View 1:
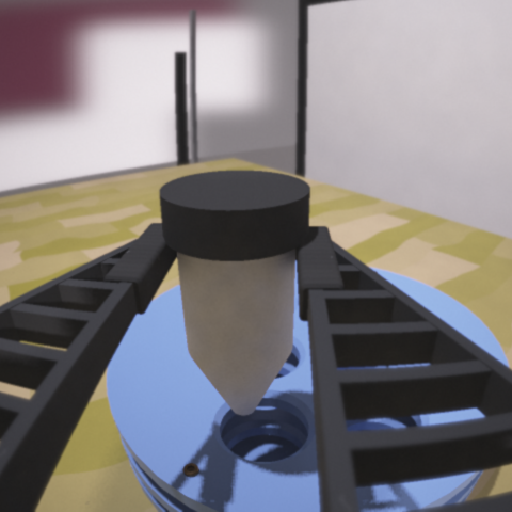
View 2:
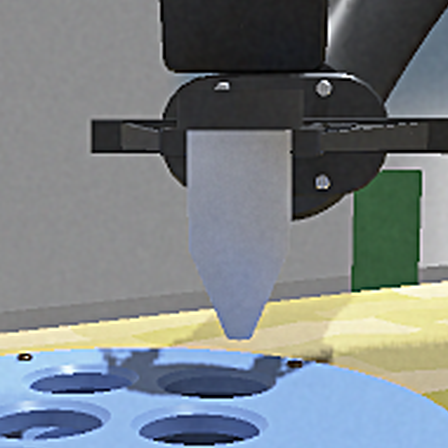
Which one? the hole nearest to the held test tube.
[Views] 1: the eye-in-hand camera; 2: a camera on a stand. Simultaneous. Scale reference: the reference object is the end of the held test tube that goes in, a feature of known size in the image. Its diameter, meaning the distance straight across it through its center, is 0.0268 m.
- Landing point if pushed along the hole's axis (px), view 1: (245, 432)
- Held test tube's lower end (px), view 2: (238, 337)
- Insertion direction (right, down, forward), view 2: [0.01, 0.98, 0.18]
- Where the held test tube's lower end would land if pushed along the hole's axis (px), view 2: (238, 379)
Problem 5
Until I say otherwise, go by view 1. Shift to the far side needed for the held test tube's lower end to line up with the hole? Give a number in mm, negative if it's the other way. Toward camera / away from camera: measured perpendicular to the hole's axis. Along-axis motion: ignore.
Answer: 3
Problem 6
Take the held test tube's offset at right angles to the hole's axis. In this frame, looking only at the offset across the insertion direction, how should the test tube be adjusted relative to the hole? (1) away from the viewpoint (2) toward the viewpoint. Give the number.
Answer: 1
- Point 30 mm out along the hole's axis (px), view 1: (263, 350)
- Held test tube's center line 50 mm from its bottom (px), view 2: (239, 147)
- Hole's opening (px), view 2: (216, 382)
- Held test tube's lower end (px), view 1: (243, 407)
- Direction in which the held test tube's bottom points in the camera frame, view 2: [0.01, 0.98, 0.18]
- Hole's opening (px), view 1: (264, 423)
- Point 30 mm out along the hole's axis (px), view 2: (216, 270)
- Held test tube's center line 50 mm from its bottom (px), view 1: (236, 249)
